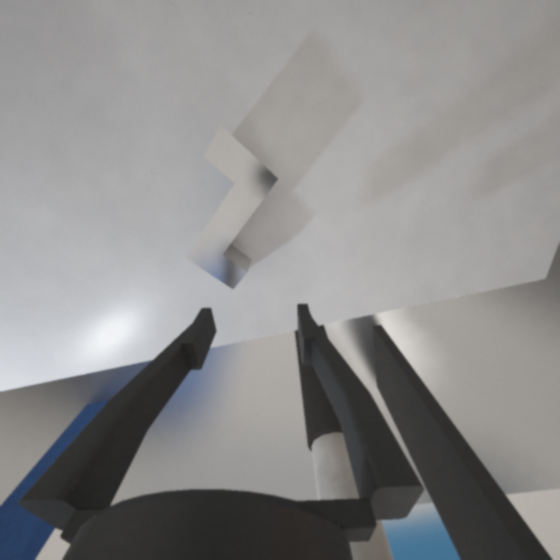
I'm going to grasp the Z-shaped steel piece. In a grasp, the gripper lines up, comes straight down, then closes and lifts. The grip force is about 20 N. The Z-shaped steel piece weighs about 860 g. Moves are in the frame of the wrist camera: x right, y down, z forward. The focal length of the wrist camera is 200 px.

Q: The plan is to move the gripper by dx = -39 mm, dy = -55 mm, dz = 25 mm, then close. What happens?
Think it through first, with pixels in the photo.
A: Open fingertips: [180, 254] and [252, 251]
Their height above the table: 18 mm
Way in: clear.
The fingers overlap it by 14 mm from their tips.
Width at the pads: 46 mm
Once gripped, the pads press on it about 20° from head-on.
Weight: about 860 g
Center of mass: [232, 218], 36 mm horizontally from the middle of where it's gripped
The pads can hold that.
Answer: It's held firmly, and lifts cleanly.
